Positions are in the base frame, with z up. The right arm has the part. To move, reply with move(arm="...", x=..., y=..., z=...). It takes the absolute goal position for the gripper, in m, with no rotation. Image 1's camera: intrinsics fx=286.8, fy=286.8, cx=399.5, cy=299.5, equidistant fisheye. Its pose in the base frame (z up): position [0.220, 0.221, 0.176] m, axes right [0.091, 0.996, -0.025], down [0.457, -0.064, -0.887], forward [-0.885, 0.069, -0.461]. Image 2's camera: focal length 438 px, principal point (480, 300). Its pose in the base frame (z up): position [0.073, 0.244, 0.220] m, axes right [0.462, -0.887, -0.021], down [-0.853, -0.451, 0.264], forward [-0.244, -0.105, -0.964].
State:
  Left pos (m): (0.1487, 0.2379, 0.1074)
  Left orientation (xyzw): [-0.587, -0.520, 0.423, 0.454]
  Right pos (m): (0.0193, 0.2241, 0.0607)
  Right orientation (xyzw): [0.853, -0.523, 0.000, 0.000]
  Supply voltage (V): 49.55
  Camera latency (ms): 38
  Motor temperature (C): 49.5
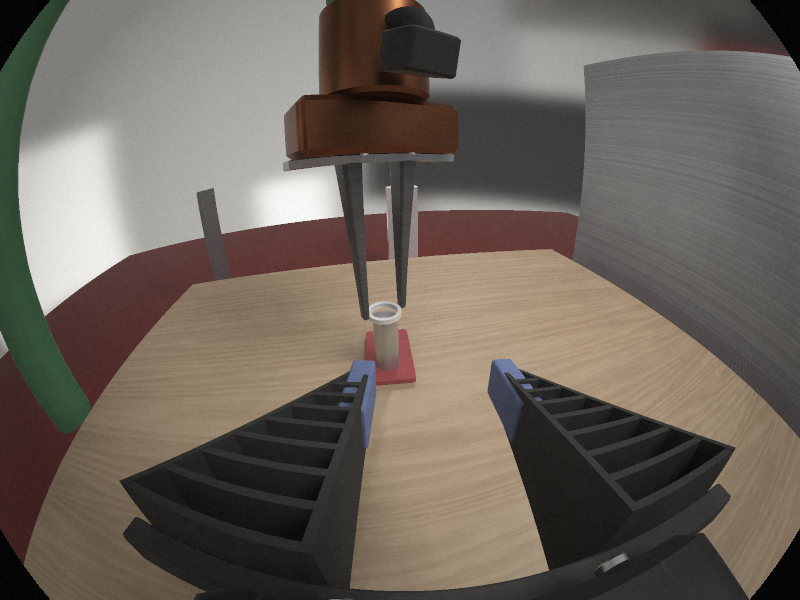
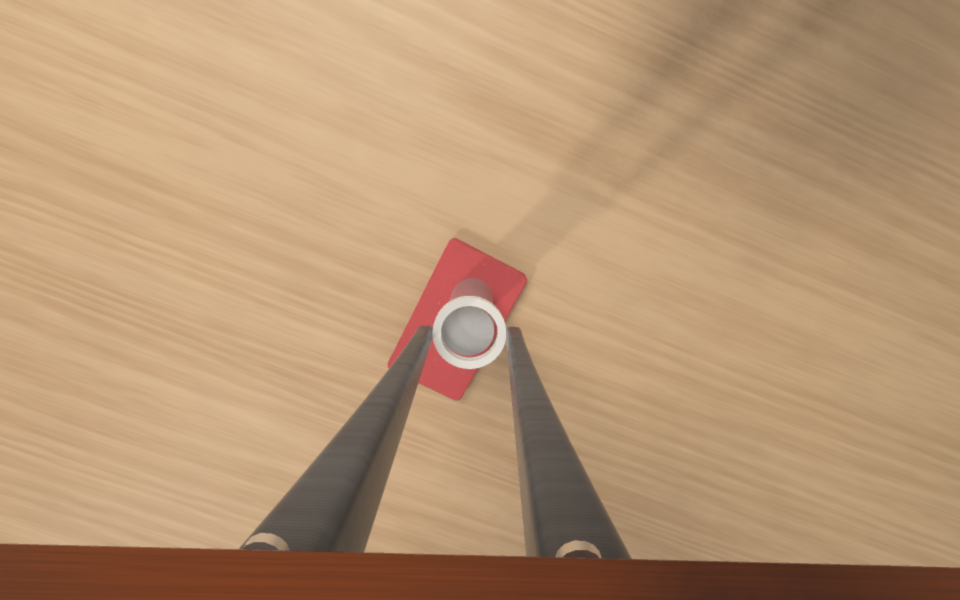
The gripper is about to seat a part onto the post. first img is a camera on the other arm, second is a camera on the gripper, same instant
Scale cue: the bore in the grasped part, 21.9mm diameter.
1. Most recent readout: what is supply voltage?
49.55 V
